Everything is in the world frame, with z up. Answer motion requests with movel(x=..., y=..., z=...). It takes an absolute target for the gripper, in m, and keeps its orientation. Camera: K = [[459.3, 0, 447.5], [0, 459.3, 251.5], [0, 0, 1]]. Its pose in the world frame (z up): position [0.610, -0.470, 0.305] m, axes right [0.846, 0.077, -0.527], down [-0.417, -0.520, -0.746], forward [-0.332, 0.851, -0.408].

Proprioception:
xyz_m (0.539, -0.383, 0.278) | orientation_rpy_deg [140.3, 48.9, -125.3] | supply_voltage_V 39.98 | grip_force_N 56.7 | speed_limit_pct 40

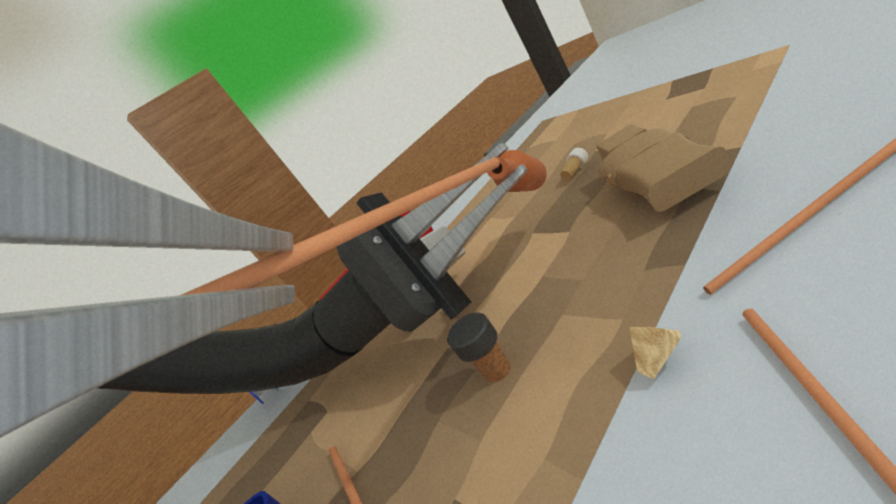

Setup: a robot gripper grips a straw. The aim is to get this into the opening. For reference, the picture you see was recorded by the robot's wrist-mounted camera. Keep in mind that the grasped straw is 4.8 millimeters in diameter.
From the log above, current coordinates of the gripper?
(0.539, -0.383, 0.278)
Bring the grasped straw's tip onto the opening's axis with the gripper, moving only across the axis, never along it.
movel(x=0.537, y=-0.384, z=0.277)
